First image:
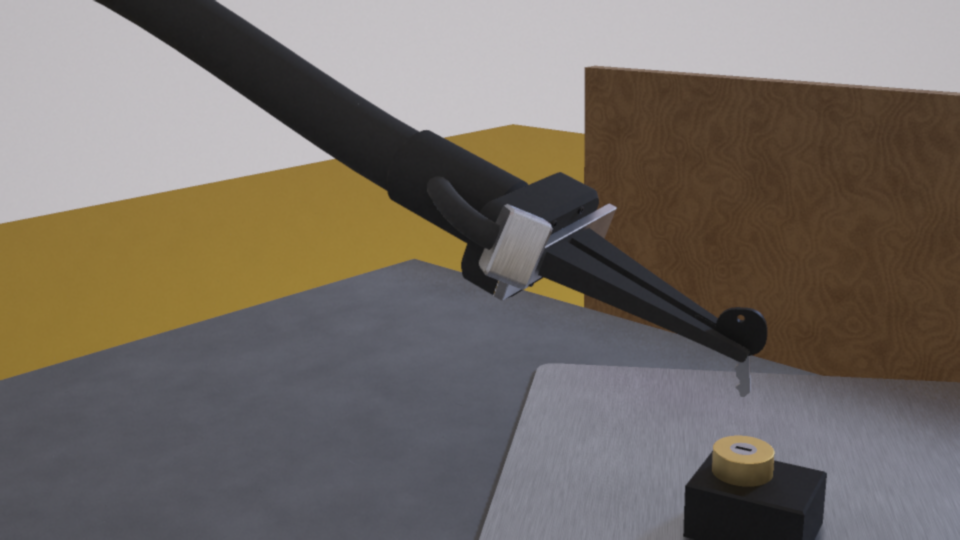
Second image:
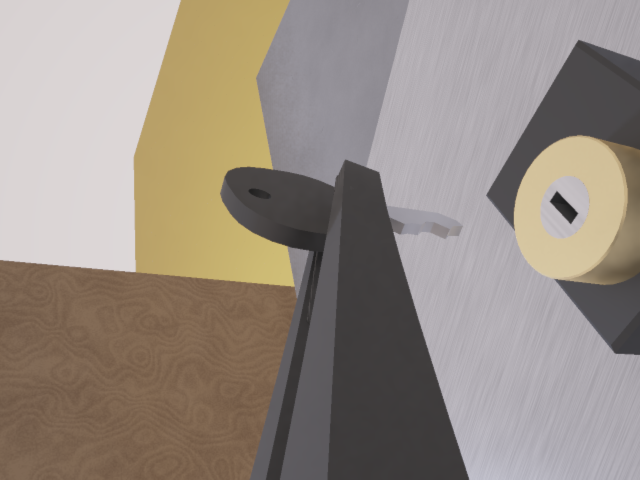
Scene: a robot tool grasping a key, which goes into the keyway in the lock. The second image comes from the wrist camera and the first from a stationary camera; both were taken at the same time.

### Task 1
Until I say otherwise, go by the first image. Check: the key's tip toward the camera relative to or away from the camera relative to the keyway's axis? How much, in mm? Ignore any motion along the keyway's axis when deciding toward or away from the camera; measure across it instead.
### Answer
away, 7.8 mm
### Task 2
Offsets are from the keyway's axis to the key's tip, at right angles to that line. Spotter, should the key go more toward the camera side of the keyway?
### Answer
Yes
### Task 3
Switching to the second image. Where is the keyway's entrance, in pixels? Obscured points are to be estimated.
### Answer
(563, 207)
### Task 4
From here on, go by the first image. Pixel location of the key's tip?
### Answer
(742, 395)
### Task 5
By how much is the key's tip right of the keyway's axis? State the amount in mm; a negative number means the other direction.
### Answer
-1.9
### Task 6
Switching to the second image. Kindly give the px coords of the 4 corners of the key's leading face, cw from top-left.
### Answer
(456, 220), (463, 225), (458, 235), (452, 230)
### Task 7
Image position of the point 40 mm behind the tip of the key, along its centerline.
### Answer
(280, 205)
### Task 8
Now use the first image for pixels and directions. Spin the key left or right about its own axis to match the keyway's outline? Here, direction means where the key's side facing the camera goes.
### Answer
left
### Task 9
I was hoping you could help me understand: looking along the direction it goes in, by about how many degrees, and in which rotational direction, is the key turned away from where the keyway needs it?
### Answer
10° counterclockwise
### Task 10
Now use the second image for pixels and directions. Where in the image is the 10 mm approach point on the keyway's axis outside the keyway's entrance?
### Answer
(529, 200)
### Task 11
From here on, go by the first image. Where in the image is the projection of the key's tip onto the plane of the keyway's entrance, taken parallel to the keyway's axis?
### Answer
(740, 441)
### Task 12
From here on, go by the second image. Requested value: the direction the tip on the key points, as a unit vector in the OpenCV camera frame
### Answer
[0.87, 0.09, 0.49]
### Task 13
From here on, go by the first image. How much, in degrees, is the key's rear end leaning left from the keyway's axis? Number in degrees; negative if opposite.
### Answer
4
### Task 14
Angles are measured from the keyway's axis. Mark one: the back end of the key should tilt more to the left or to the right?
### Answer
right
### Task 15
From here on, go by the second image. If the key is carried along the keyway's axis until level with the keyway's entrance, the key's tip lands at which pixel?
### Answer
(556, 243)
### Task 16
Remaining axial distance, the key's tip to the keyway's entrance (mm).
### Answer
27.2 mm
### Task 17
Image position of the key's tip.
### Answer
(457, 228)
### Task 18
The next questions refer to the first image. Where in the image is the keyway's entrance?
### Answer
(743, 448)
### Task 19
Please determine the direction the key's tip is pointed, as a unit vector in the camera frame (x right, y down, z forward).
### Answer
[0.09, 0.95, 0.28]
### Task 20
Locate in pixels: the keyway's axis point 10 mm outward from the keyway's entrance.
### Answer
(744, 431)
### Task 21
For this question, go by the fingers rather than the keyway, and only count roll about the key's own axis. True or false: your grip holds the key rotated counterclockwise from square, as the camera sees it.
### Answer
True
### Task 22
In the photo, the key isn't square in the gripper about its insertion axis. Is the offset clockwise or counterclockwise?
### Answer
Counterclockwise
